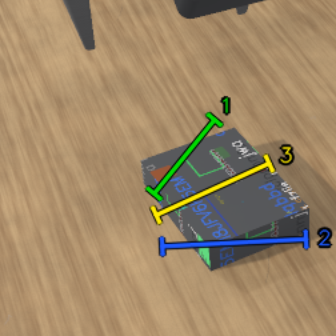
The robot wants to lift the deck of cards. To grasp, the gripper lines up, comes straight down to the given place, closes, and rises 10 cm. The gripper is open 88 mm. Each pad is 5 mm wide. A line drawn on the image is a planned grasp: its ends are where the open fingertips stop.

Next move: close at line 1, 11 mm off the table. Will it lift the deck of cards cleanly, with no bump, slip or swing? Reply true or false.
false
